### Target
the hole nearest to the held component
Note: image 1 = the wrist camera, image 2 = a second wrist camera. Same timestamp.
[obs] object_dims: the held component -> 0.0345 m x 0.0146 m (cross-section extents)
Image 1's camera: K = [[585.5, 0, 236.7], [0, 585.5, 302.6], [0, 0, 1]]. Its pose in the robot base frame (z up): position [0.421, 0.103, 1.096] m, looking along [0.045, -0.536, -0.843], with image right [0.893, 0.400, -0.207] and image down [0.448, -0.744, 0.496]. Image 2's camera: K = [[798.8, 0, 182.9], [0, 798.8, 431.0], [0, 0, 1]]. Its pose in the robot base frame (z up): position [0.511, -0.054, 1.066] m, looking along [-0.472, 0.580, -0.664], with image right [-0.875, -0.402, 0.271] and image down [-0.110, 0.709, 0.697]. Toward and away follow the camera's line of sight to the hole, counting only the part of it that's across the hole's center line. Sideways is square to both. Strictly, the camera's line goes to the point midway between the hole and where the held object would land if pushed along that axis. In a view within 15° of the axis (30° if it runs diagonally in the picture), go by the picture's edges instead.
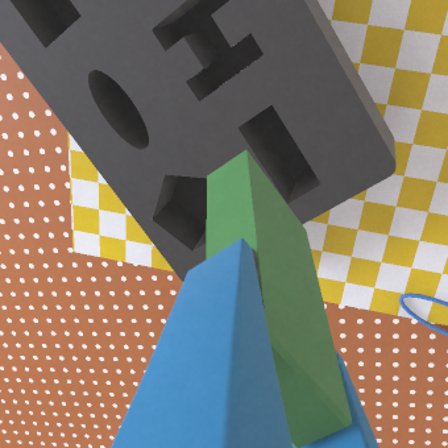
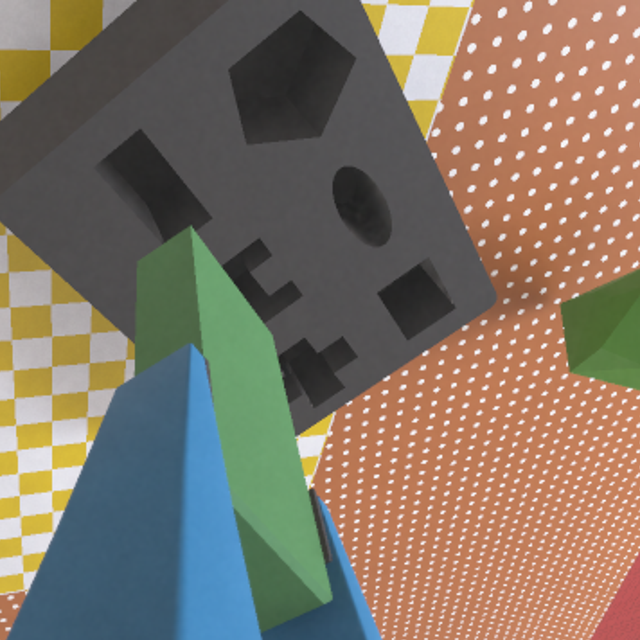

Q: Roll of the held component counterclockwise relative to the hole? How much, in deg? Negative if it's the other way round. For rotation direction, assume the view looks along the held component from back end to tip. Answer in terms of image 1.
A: -1
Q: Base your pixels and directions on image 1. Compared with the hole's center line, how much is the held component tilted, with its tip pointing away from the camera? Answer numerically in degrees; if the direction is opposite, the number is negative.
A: -2
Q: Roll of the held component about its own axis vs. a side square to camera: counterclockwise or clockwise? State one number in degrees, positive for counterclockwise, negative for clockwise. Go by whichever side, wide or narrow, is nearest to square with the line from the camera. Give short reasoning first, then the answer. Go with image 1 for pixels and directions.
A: Across its tip, its midline runs from [242, 212] to [274, 191]
Square to the camera, that would run from [239, 204] to [277, 199]
So it's rolled about 27° counterclockwise
Final answer: 27
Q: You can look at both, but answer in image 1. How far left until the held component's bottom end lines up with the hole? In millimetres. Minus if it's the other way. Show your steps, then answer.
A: Tip at [258, 202], hole at [279, 156]
Gap along the axis ≈ 49.2 mm
Pushed straight in, it lands at [280, 157]
Its miss has a component of 1.2 px right
Scale that way ≈ 2.58 px/mm
Offset = 1.2 / 2.58 = 0.5 mm
Final answer: 0.5
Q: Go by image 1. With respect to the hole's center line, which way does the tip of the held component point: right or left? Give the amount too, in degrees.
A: Left, 16°
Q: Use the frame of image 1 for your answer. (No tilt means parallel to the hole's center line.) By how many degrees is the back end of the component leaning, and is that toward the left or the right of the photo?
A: 16°, toward the right.
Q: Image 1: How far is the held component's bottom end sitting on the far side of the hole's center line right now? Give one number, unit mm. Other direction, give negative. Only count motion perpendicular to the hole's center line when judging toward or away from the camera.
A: 0.4
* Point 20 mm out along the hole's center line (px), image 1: [271, 172]
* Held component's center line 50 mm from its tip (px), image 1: [270, 298]
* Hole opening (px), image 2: [155, 194]
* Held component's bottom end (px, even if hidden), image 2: [206, 297]
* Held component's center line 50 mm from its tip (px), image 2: [222, 429]
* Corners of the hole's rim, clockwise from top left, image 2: [93, 167], [140, 128], [212, 218], [169, 251]
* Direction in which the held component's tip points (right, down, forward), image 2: [-0.03, -0.62, 0.78]
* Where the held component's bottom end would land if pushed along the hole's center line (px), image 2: [154, 192]
